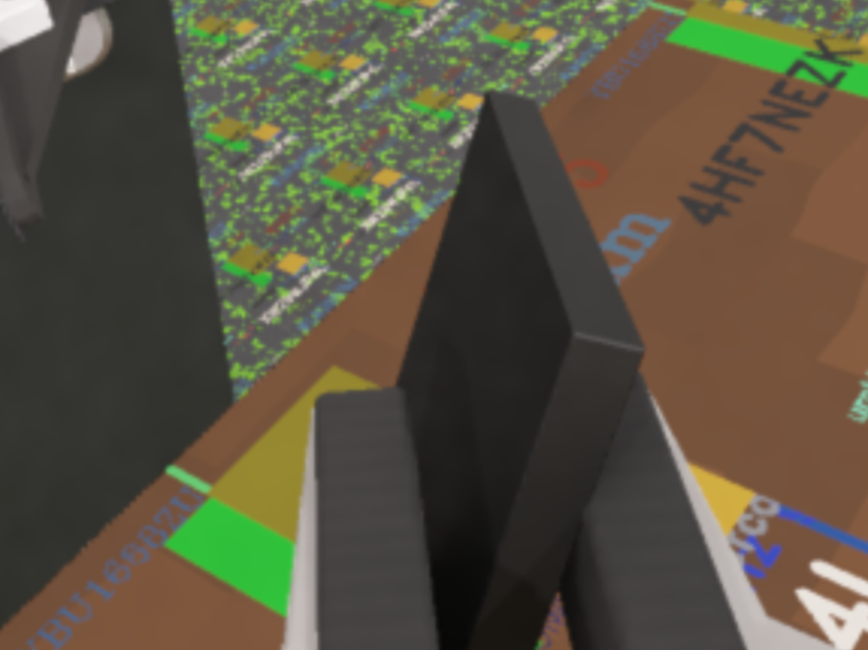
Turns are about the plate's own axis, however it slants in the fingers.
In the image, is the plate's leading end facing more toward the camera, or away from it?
Away

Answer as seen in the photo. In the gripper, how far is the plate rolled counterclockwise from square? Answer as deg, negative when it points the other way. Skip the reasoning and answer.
-20

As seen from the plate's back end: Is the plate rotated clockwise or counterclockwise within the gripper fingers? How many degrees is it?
20° clockwise

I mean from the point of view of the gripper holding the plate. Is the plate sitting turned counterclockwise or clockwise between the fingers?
Clockwise

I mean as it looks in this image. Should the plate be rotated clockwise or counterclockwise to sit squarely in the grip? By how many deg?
20° counterclockwise
